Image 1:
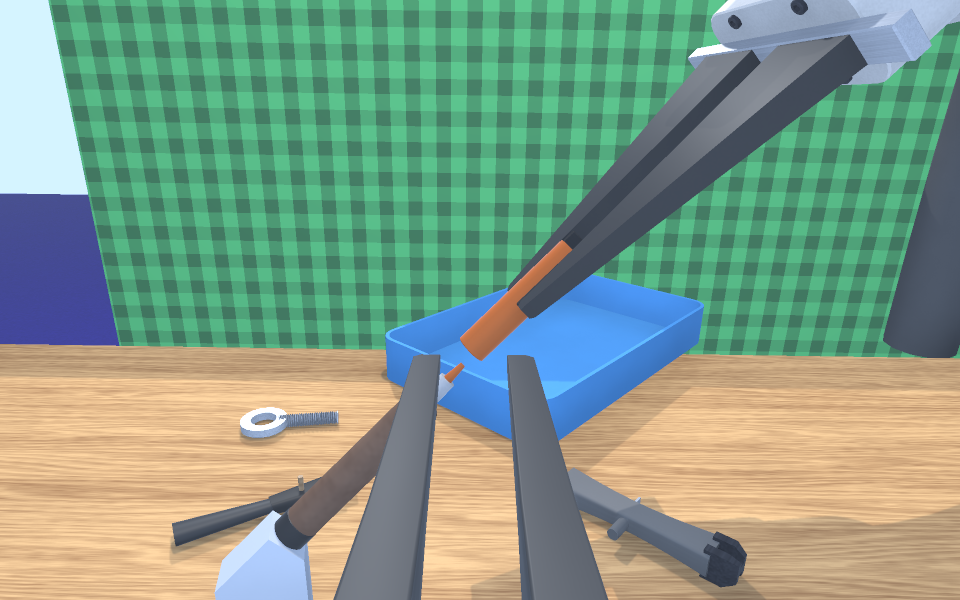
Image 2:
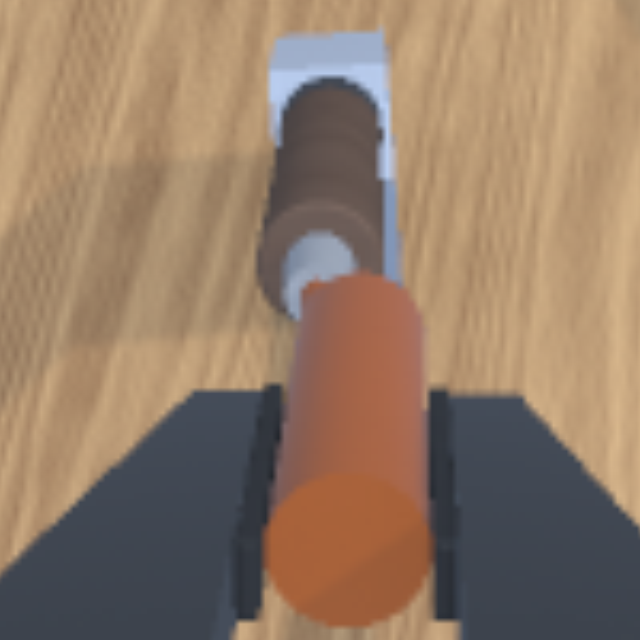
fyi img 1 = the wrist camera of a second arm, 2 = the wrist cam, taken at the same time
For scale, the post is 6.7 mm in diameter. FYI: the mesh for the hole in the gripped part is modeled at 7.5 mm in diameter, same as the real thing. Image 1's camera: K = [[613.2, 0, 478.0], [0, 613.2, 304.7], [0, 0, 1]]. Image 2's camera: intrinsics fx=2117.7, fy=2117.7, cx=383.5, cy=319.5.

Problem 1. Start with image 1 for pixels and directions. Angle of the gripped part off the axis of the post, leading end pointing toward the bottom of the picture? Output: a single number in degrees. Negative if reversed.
-1
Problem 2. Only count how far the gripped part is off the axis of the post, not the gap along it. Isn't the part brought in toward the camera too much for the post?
No
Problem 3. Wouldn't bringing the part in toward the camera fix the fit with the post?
Yes
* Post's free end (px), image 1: (462, 364)
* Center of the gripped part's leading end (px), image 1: (470, 349)
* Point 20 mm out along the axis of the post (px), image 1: (504, 323)
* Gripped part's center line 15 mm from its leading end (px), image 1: (502, 319)
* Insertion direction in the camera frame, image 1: [-0.71, 0.70, 0.10]
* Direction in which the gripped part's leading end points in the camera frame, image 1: [-0.72, 0.69, 0.11]
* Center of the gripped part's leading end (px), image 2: (361, 332)
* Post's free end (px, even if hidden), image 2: (315, 319)
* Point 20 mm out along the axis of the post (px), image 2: (310, 390)
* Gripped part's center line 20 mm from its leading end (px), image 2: (356, 408)
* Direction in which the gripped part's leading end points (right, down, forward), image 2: [0.01, -0.29, 0.96]
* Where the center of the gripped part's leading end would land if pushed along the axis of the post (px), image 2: (361, 316)
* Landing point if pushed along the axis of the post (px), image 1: (460, 359)
